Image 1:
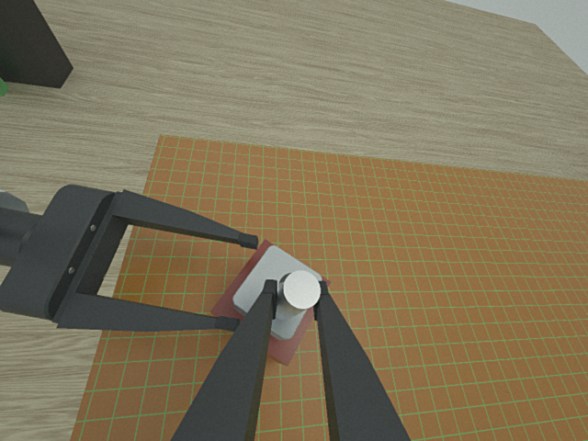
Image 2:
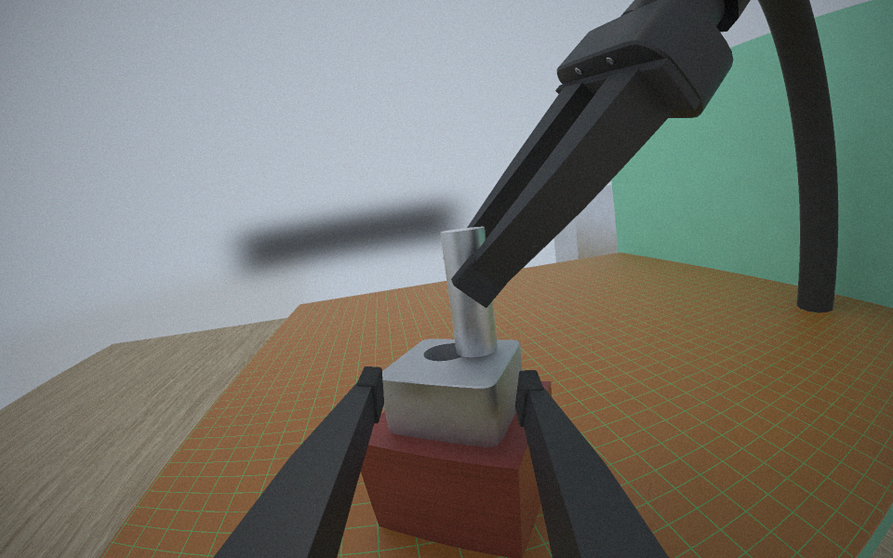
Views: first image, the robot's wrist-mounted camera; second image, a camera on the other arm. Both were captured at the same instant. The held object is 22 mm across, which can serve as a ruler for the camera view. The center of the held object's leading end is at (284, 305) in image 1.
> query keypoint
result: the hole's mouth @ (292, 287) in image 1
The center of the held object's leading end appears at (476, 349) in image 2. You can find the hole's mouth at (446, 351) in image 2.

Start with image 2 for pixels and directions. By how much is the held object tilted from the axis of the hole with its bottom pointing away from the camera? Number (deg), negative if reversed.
0

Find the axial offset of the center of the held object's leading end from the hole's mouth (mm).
1 mm

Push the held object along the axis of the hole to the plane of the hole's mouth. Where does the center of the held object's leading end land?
(477, 351)

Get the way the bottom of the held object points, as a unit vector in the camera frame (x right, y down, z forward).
[0.13, 0.98, 0.18]

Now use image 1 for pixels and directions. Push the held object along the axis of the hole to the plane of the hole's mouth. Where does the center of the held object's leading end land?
(284, 305)

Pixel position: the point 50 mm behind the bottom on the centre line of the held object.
(297, 293)

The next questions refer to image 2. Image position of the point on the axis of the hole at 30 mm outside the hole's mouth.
(439, 298)

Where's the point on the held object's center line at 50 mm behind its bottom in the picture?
(465, 254)

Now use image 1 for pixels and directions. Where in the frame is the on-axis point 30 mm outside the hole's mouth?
(300, 278)

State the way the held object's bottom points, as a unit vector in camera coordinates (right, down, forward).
[-0.19, 0.46, 0.87]

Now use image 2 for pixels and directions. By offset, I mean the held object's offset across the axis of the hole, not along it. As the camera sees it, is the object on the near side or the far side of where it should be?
the near side
